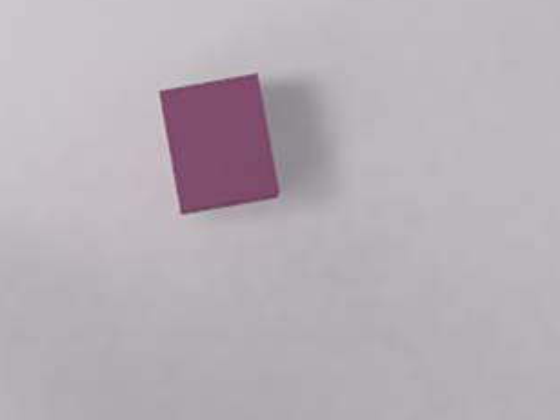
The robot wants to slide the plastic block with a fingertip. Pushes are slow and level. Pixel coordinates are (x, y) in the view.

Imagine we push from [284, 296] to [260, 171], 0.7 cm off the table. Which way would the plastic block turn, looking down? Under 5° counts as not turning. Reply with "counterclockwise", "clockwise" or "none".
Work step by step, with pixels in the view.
In the view, it goes mostly up.
The center of mass is at [218, 145].
The push's line passes right of the center of mass.
Pushing up, right of the center of mass, turns it counterclockwise.
Answer: counterclockwise
